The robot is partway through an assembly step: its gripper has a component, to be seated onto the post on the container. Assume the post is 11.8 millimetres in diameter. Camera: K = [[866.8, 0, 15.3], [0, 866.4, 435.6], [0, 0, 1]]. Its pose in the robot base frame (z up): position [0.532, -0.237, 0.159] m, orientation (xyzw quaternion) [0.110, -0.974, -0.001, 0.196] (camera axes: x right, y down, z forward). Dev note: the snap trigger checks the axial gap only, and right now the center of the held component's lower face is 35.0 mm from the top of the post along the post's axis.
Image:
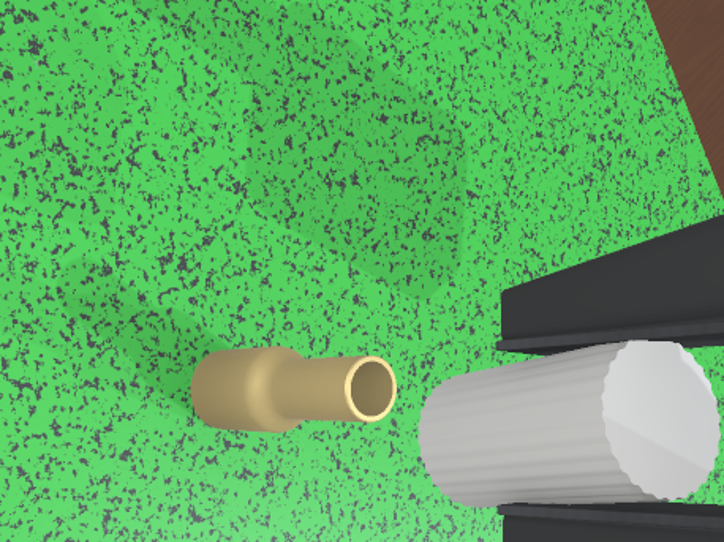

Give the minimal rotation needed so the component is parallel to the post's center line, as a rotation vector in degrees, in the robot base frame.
[-8, -5, 0]

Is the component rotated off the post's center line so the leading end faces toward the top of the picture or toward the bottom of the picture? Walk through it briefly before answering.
Leading end at (470, 440)
20 mm back along its center line: (622, 421)
If it were straight, that would be at (630, 450)
The difference has a component of 28.1 px toward the top of the picture
At about 9.24 px/mm, that's 28.1 / 9.24 = 3.0 mm
Its back end leans asin(3.0 / 20) = 9° that way, so its leading end points toward the bottom of the picture
Final answer: Down

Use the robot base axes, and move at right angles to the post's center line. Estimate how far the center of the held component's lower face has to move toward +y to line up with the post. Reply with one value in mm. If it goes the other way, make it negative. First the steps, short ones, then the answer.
Move toward the bottom of the picture ≈ -7.4 mm, along [-0.21, 0.98, 0.00]
Move away from the viewer ≈ 17.6 mm, along [-0.98, -0.21, 0.00]
y: -7.4 × 0.98 + 17.6 × -0.21 = -10.9 mm
Final answer: -10.9

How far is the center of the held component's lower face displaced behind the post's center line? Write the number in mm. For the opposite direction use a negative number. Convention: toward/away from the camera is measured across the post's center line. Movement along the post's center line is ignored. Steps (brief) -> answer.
Leading end at (470, 440), post at (372, 388)
Gap along the axis ≈ 35.0 mm
Pushed straight on, it lands at (289, 430)
Its miss has a component of 80.8 px toward the viewer
Scale that way ≈ 4.6 px/mm
Offset = 80.8 / 4.6 = 17.6 mm
Final answer: -17.6

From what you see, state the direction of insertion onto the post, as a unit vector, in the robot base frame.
[0.00, 0.00, -1.00]

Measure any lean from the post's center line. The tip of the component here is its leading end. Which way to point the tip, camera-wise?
Toward the camera.

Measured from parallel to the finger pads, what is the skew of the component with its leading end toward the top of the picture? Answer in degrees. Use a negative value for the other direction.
-6

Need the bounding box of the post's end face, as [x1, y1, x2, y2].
[345, 355, 397, 422]

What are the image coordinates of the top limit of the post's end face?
(373, 355)

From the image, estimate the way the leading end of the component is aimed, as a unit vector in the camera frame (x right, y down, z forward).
[-0.32, 0.11, 0.94]

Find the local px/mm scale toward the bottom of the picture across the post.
5.7

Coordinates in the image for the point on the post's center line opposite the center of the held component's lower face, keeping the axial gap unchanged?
(566, 387)
